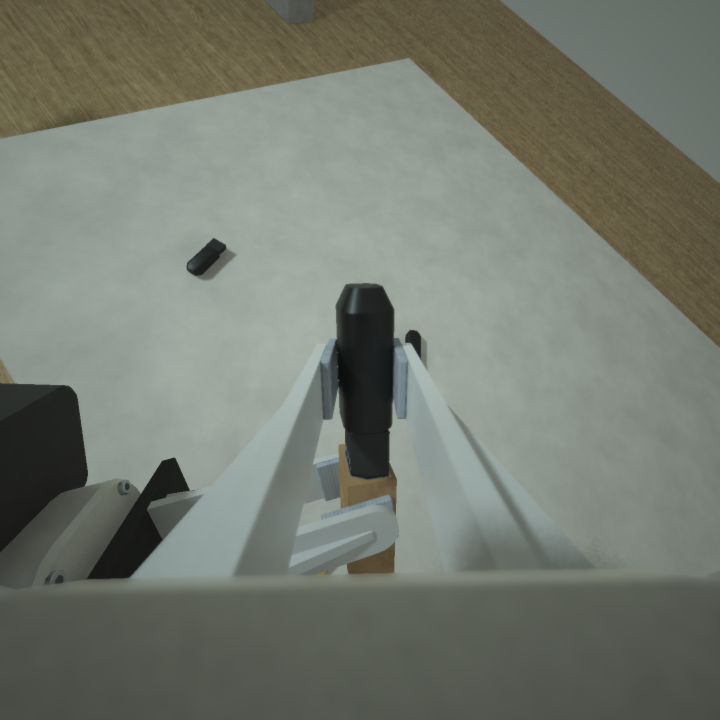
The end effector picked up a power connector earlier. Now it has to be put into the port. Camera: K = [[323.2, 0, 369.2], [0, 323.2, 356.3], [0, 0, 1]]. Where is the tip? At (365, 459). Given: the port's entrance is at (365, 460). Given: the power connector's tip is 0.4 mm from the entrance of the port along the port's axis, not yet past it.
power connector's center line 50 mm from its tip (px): (363, 308)
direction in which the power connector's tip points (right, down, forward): [0.00, 0.95, 0.31]
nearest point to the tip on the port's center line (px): (365, 459)
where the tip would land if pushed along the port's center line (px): (365, 460)
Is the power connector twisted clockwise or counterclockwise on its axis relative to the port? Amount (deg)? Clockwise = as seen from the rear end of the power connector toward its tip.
0°
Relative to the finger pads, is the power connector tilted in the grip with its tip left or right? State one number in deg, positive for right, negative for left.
0
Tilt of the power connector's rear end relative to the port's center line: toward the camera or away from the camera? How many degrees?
0°
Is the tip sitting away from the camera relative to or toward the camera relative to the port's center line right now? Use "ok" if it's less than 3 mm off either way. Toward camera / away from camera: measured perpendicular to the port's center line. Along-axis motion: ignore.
ok
